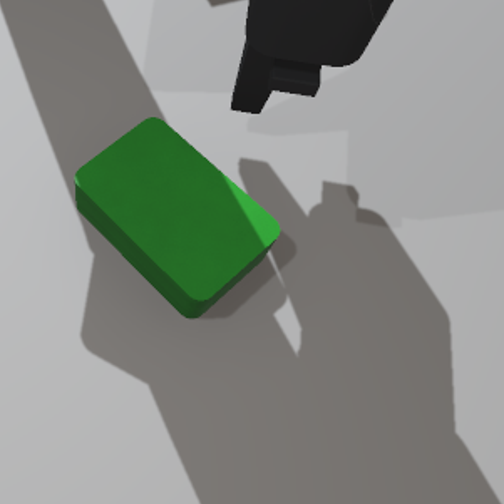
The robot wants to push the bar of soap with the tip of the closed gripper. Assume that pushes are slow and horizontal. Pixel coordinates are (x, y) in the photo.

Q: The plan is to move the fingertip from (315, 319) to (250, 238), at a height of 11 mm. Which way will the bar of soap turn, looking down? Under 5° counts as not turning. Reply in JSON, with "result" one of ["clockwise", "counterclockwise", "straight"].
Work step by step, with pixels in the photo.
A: In the photo, it goes mostly up.
The center of mass is at (172, 215).
The push's line passes right of the center of mass.
Pushing up, right of the center of mass, turns it counterclockwise.
Answer: {"result": "counterclockwise"}
